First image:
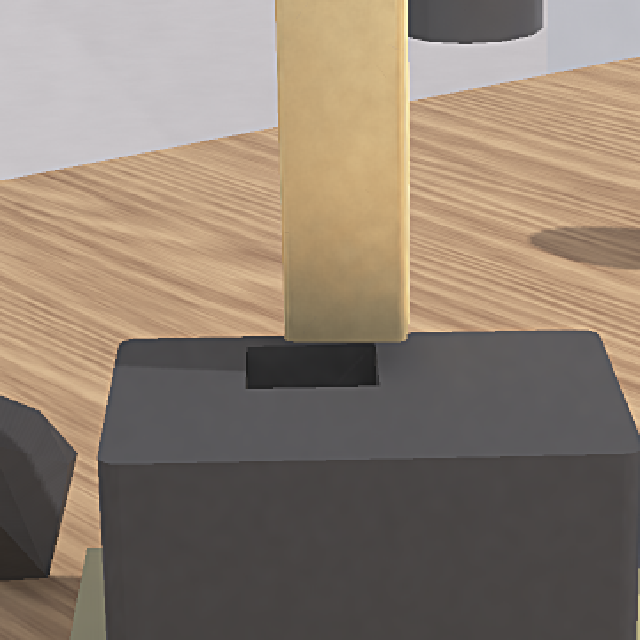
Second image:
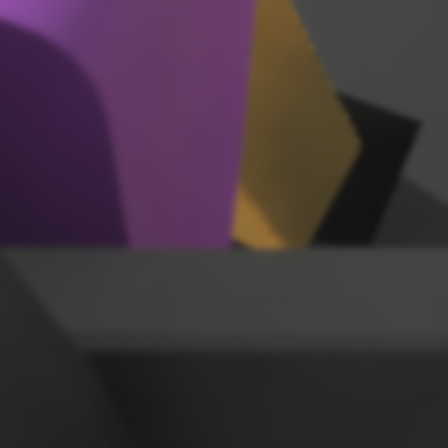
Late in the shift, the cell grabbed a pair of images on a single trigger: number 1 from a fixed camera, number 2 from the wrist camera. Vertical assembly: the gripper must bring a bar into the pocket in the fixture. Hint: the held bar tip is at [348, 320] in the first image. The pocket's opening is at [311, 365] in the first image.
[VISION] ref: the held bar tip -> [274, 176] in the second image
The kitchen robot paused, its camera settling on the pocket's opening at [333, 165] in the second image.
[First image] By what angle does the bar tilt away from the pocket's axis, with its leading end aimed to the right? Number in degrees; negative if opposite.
0
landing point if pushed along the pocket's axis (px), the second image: [283, 186]

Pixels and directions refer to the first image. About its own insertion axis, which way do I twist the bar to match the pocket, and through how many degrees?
Counterclockwise, through 5 degrees.

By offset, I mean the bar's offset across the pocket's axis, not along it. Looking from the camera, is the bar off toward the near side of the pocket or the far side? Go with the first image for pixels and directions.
Far side

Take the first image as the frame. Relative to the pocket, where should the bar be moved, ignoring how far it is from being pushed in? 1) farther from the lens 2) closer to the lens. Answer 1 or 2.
2
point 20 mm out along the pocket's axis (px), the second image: [306, 129]

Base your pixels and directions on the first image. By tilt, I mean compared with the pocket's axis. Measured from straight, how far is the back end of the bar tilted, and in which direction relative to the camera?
3°, toward the camera

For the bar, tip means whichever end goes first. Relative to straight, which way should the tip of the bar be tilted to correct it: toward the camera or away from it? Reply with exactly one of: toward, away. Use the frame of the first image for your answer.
toward
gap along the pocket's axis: 6 mm
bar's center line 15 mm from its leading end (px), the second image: [252, 145]

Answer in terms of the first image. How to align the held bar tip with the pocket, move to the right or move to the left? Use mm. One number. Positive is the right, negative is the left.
-6

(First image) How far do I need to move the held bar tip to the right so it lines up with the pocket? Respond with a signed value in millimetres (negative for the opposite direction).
-6
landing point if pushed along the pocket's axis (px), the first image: [348, 354]

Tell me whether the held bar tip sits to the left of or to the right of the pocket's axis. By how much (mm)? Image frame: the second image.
left, 8 mm

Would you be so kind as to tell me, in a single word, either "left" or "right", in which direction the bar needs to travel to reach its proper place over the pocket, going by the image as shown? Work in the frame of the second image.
right
